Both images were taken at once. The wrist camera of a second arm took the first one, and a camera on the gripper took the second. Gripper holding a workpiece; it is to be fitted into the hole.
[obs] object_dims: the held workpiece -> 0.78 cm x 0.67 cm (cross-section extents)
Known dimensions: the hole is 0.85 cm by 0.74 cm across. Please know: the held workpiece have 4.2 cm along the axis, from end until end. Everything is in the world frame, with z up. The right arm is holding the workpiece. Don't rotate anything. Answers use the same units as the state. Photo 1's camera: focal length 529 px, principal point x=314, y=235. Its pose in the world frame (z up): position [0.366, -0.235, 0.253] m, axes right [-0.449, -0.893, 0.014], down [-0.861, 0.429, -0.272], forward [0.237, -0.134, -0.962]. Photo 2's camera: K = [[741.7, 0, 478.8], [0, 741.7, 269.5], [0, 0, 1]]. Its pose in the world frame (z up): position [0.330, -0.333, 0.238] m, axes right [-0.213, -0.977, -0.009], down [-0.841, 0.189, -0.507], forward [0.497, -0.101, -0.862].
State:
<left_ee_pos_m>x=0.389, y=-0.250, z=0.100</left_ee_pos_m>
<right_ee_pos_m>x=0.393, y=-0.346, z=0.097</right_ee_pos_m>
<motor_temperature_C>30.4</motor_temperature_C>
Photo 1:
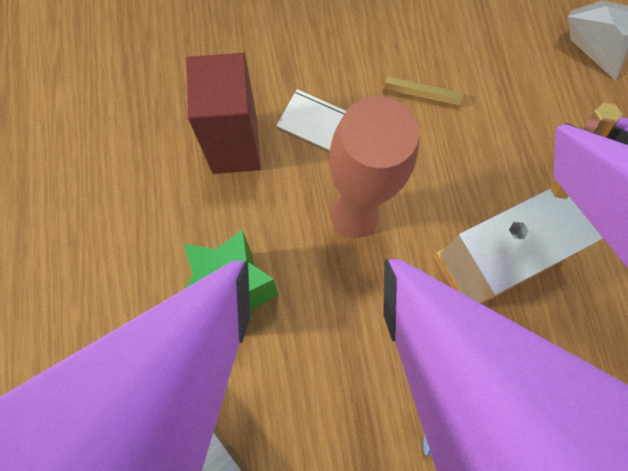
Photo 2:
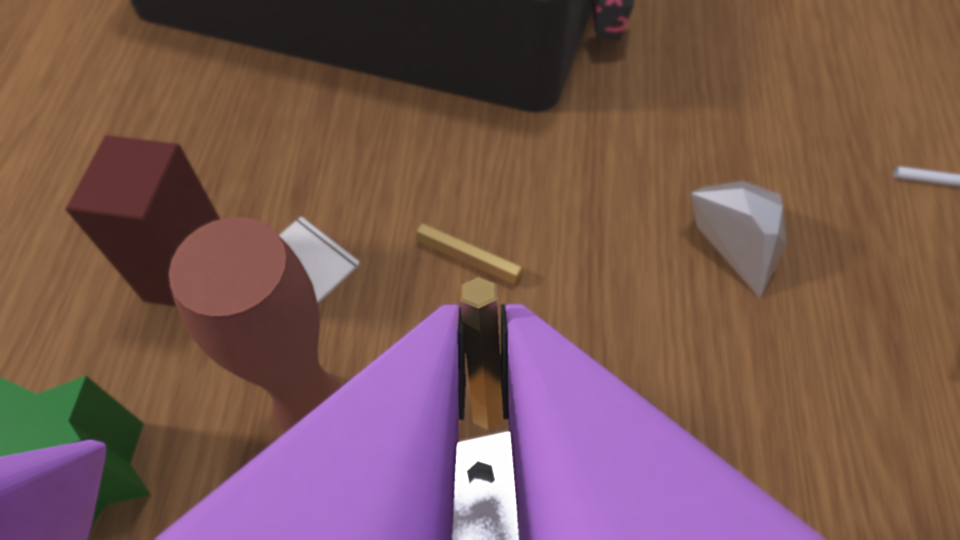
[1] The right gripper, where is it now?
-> x=0.393, y=-0.346, z=0.097
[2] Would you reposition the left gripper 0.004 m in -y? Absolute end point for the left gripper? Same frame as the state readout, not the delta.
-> x=0.389, y=-0.254, z=0.100
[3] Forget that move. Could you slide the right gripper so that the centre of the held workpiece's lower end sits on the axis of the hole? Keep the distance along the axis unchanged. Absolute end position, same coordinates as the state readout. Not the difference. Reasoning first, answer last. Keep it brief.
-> Now at x=0.393, y=-0.346, z=0.097
Move by x=-0.003, y=0.003, z=0.000
x: 0.393 - 0.003 = 0.390
y: -0.346 + 0.003 = -0.343
z: 0.097 + 0.000 = 0.097
=> x=0.390, y=-0.343, z=0.097
